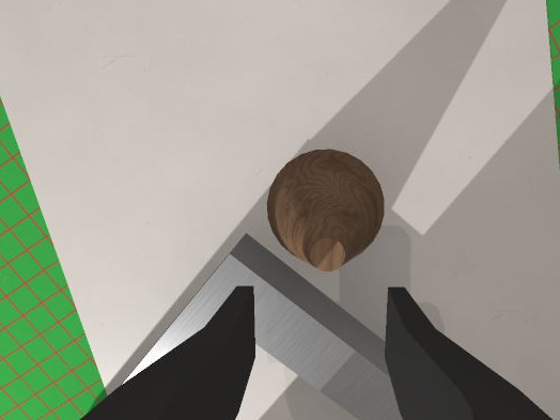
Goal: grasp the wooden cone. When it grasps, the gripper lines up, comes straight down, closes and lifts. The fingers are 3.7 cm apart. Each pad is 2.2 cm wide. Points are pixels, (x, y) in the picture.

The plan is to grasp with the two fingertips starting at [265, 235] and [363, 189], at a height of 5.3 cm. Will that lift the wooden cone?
Yes
